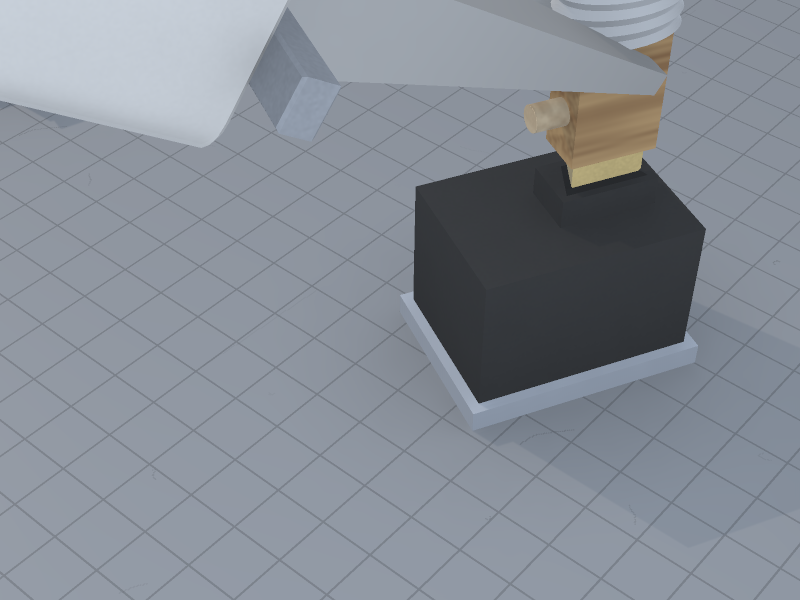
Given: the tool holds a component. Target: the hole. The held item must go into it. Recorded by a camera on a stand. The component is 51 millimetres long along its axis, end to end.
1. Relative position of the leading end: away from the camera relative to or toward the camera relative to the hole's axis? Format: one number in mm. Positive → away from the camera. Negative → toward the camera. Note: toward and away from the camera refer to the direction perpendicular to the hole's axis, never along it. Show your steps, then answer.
Leading end at [597, 169], hole at [596, 172]
Gap along the axis ≈ 0.8 mm
Pushed straight in, it lands at [596, 172]
Its miss has a component of 0.0 px toward the camera
Scale that way ≈ 2.84 px/mm
Offset = 0.0 / 2.84 = 0.0 mm
=> 0.0
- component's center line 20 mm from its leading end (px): [607, 90]
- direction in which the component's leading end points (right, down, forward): [-0.01, 0.73, 0.68]
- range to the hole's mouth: 31.2 cm
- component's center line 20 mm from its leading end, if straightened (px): [607, 90]
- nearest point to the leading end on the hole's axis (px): [597, 169]
